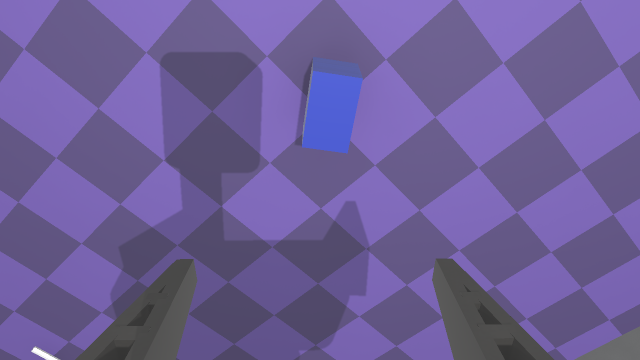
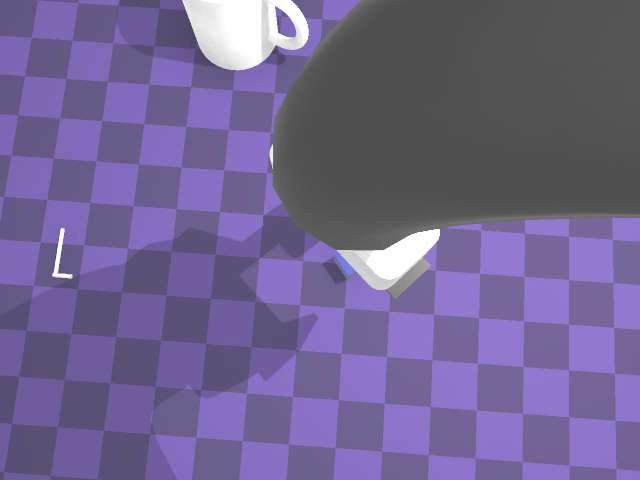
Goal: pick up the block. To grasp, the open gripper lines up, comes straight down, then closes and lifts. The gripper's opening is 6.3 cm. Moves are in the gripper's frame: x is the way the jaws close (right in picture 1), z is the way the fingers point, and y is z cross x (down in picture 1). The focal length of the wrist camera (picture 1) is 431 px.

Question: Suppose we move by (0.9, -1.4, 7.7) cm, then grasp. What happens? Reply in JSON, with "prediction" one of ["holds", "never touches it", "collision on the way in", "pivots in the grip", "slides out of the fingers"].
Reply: {"prediction": "never touches it"}

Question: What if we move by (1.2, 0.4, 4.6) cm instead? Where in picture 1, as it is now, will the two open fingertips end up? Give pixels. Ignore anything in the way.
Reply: (261, 194) and (435, 194)

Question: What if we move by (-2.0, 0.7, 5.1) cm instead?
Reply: (176, 193) and (344, 193)
